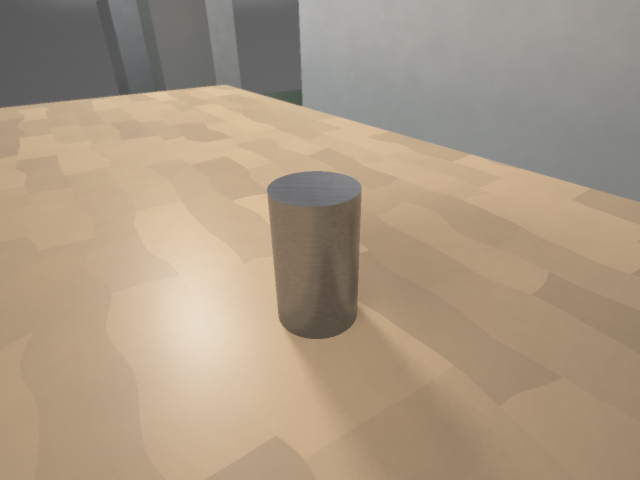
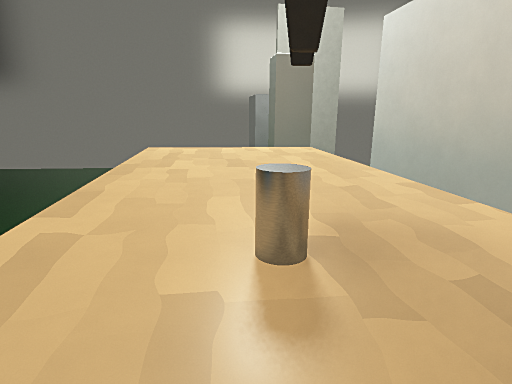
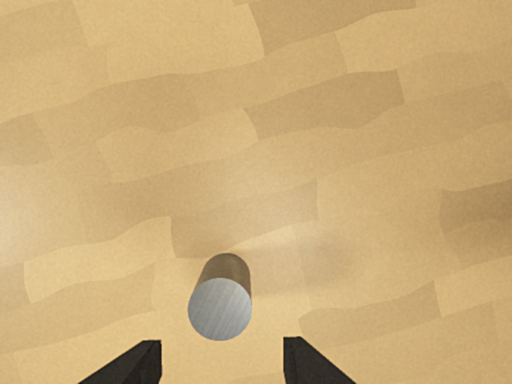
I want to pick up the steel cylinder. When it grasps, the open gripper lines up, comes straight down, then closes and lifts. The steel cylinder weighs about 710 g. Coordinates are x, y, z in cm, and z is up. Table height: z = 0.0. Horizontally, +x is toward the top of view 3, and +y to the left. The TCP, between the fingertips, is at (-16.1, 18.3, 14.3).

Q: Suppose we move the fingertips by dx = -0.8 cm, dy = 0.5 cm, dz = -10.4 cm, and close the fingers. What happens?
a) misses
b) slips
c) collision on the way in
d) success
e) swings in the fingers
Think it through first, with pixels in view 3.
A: Open fingertips: (190, 289) and (259, 288)
Their height above the table: 3.9 cm
Way in: clear.
The fingers overlap it by 3.0 cm from their tips.
Width at the pads: 4.0 cm
Once gripped, the pads press on it head-on.
Weight: about 710 g
Center of mass: (223, 291), 0.3 cm horizontally from the middle of where it's gripped
The pads can hold that.
Answer: d
